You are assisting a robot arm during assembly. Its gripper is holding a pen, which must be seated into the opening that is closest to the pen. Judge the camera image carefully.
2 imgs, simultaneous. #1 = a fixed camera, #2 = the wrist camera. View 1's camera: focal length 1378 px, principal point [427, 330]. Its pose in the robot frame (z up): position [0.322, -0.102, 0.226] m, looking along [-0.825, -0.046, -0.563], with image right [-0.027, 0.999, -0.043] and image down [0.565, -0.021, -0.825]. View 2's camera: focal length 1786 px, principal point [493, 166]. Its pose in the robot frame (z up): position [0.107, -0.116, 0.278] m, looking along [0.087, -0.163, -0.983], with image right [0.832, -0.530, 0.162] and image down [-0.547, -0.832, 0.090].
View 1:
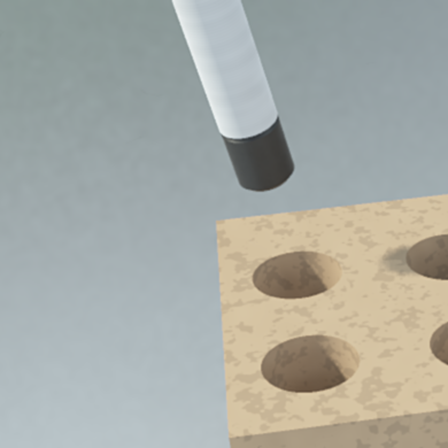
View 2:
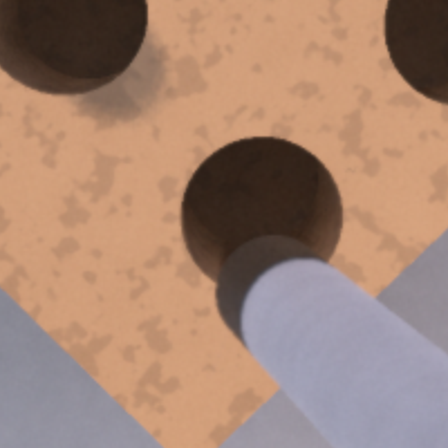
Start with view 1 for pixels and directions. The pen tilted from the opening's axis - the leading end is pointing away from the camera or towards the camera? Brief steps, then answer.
If it were straight, the pen would be seen about 63° from end-on
It's seen about 58° from end-on
Its rear end leans 63 - 58 = 5° towards the camera, so its leading end points away from the camera
Final answer: Away
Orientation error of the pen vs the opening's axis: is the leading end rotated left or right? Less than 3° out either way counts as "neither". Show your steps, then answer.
Leading end at [267, 177]
30 mm back along its center line: [218, 34]
If it were straight, that would be at [248, 22]
The difference has a component of 31.4 px left
At about 5.9 px/mm, that's 31.4 / 5.9 = 5.3 mm
Its rear end leans asin(5.3 / 30) = 10° that way, so its leading end points right
Final answer: Right
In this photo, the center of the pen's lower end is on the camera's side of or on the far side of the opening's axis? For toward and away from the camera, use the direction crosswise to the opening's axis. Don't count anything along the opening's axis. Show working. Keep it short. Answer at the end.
Leading end at [267, 177], opening at [297, 274]
Gap along the axis ≈ 19.6 mm
Pushed straight in, it lands at [278, 268]
Its miss has a component of 8.5 px away from the camera
Scale that way ≈ 2.73 px/mm
Offset = 8.5 / 2.73 = 3.1 mm
Final answer: Far side
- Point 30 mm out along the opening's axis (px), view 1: [280, 131]
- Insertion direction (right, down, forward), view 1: [0.04, 0.83, 0.56]
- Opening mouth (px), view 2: [262, 216]
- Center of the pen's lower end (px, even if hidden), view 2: [268, 288]
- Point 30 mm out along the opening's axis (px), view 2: [273, 256]
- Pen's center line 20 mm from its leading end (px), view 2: [322, 338]
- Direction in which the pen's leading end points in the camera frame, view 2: [-0.35, -0.15, 0.93]
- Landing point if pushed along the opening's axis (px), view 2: [261, 259]
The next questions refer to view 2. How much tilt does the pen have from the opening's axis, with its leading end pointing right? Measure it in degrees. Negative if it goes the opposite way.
-11
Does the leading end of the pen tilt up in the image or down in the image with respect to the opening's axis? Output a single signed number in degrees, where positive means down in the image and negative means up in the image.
-4
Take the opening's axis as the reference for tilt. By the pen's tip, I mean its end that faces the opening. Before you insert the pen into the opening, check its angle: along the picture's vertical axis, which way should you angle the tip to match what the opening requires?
Down
